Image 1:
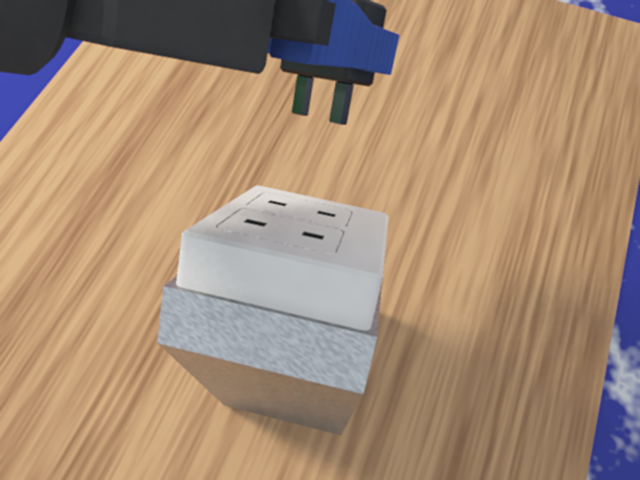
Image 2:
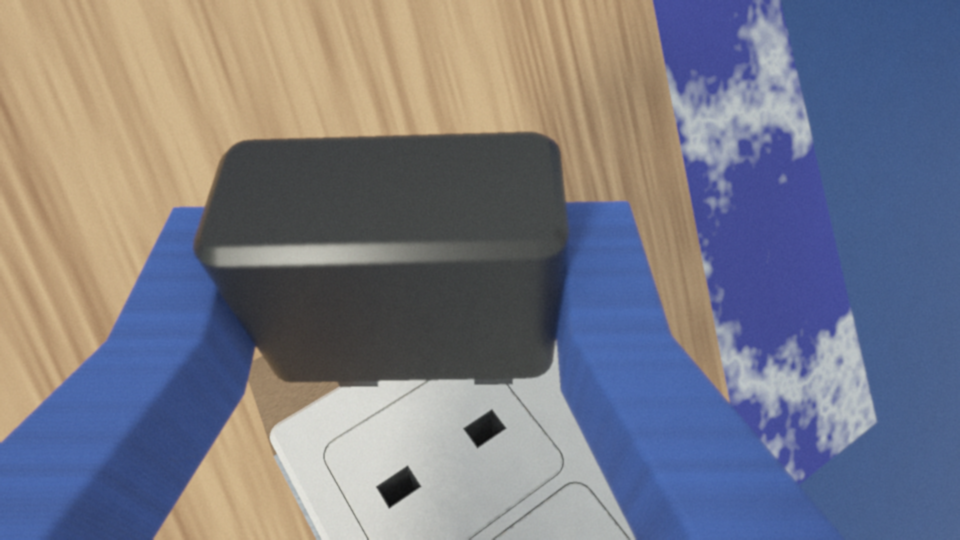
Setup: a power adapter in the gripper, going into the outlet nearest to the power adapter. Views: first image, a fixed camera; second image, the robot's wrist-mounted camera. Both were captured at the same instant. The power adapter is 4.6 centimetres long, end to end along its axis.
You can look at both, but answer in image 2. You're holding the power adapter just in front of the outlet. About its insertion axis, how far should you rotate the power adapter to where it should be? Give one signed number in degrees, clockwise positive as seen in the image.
-35°
